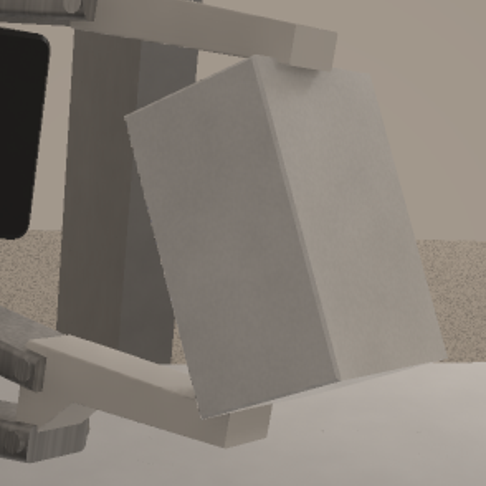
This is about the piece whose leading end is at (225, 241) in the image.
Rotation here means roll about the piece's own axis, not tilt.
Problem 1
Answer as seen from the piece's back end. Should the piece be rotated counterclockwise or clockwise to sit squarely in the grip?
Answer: Counterclockwise
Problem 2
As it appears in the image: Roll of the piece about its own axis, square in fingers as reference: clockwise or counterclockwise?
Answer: Counterclockwise
